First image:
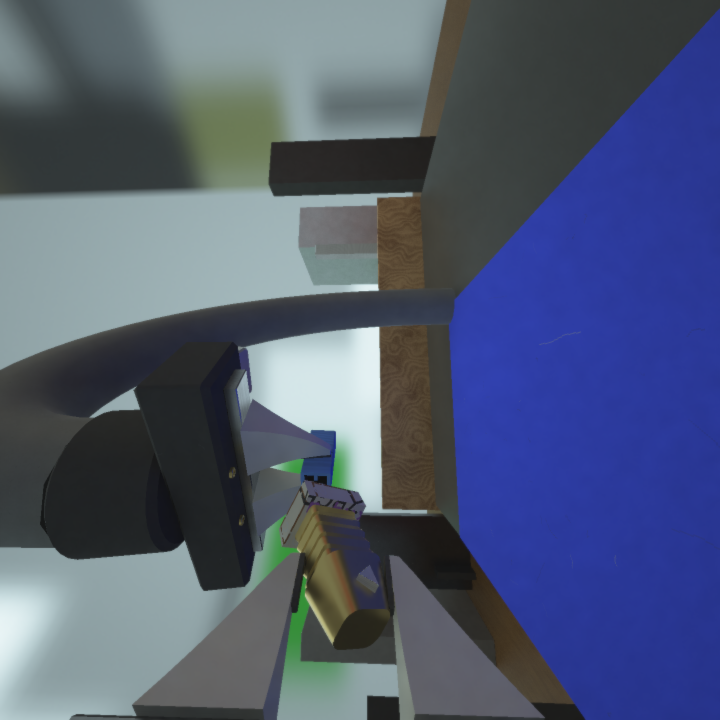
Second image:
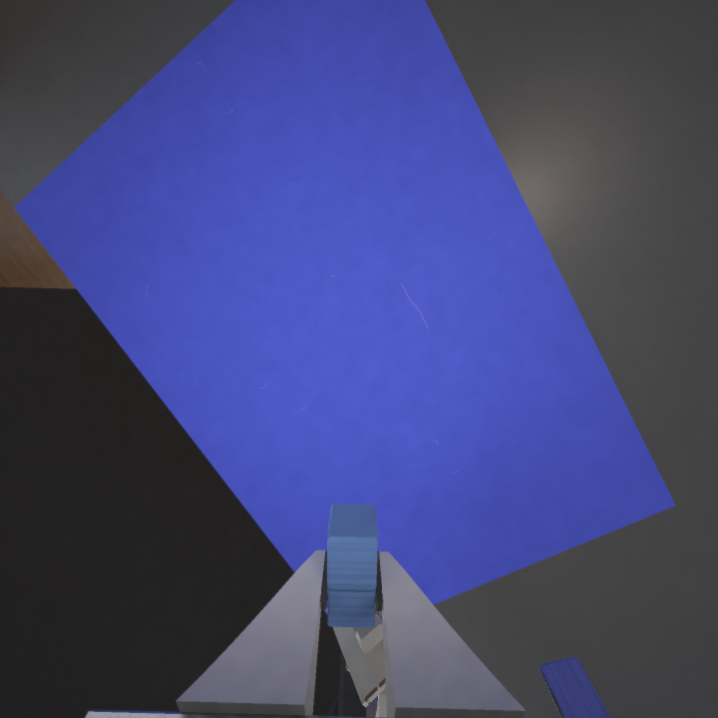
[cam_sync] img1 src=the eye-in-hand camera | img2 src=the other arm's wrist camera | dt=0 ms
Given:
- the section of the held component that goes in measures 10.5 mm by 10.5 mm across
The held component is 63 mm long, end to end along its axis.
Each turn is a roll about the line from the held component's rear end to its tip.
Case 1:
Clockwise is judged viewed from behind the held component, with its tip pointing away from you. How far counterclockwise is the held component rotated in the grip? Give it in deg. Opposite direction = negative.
-27.1
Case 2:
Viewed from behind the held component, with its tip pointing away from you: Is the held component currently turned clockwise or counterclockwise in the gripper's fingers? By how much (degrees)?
Clockwise, 27.1 degrees
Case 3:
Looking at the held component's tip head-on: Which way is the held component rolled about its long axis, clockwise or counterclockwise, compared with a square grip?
Counterclockwise
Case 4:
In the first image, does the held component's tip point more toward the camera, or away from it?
Away
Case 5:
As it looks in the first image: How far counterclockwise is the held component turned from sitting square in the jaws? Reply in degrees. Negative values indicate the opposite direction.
-27.1
